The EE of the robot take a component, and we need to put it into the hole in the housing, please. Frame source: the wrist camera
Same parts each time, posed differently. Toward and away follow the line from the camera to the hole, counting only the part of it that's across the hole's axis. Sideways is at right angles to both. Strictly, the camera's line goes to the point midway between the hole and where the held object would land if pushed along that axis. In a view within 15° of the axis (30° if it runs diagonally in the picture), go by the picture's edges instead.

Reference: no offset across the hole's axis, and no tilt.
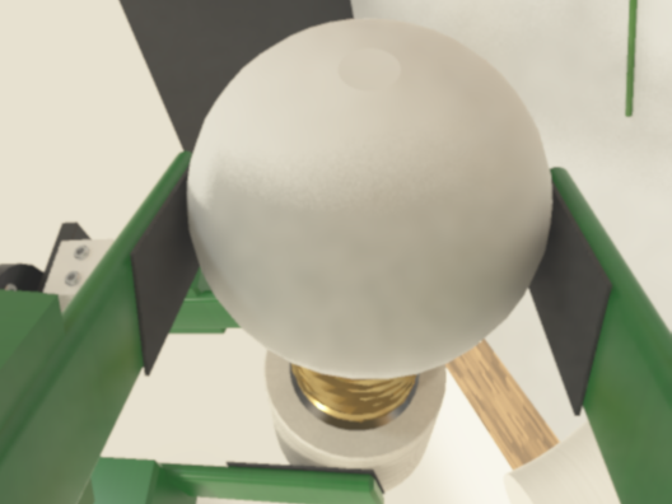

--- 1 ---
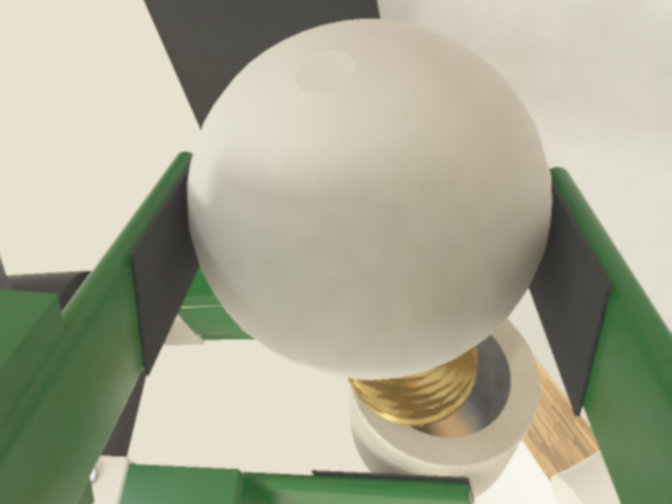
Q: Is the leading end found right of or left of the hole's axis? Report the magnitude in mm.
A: left, 5.8 mm

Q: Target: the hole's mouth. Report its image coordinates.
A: x=441, y=370

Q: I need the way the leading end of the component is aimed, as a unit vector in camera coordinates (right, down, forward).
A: [0.29, 0.60, 0.75]

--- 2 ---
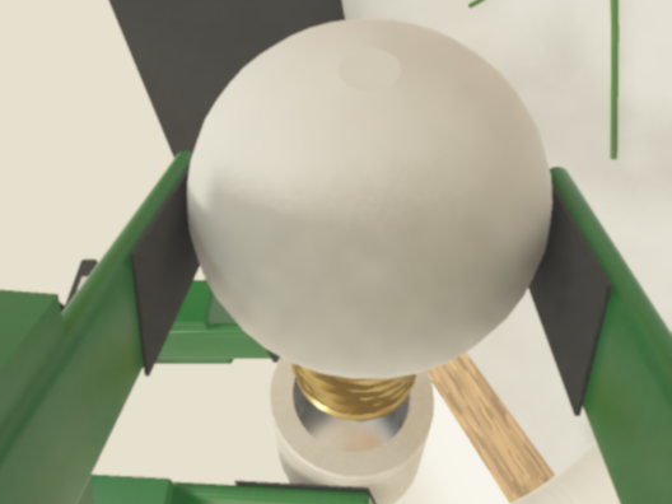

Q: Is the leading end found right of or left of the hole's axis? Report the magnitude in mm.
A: right, 0.4 mm

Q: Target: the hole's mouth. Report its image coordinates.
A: x=350, y=393

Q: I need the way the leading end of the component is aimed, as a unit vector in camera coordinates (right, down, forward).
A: [0.09, 0.59, 0.80]

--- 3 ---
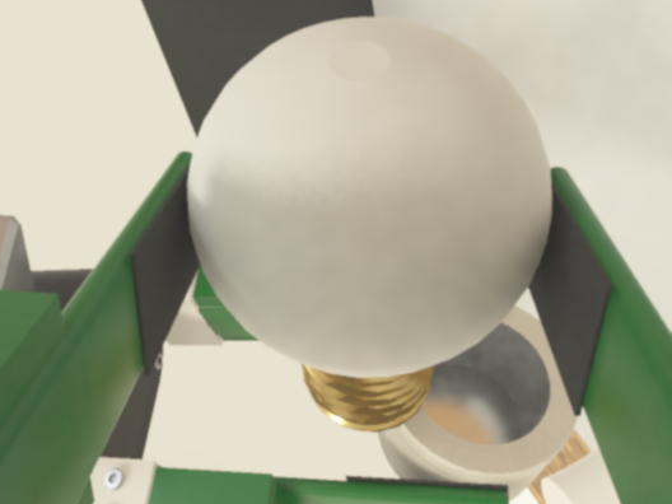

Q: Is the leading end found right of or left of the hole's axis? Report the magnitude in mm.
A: left, 21.3 mm

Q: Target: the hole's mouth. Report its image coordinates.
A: x=479, y=376

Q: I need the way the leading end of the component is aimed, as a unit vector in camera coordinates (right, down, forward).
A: [0.13, 0.63, 0.77]

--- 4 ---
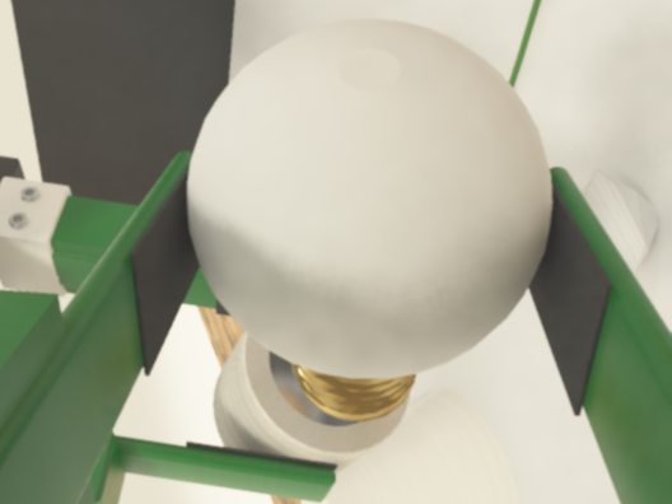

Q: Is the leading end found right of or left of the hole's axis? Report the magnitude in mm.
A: right, 3.4 mm

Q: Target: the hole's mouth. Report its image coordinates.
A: x=329, y=362

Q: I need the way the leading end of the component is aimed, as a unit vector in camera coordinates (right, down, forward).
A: [0.09, 0.59, 0.80]

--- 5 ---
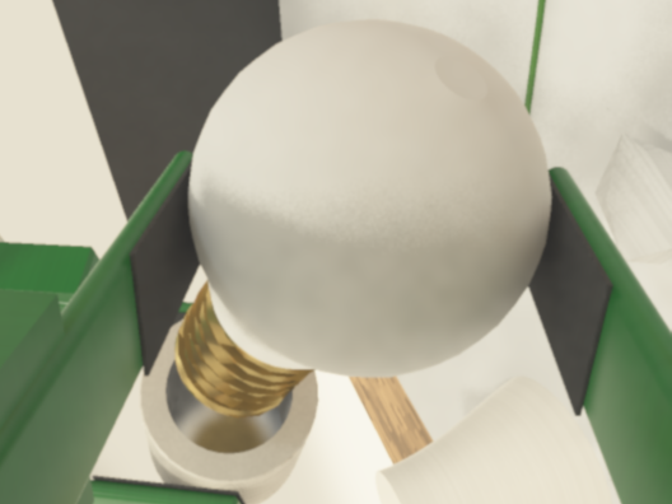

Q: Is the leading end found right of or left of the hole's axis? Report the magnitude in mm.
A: right, 0.2 mm

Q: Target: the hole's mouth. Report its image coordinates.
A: x=229, y=387

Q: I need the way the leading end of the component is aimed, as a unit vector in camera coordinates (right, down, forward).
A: [-0.36, 0.57, 0.74]

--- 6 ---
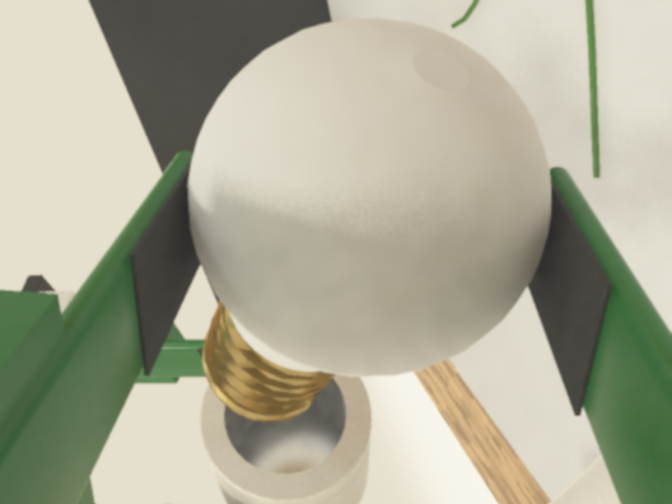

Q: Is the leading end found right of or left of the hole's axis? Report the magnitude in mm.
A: left, 2.9 mm

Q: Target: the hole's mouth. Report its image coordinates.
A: x=284, y=411

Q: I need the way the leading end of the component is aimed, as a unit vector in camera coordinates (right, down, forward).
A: [-0.25, 0.59, 0.76]
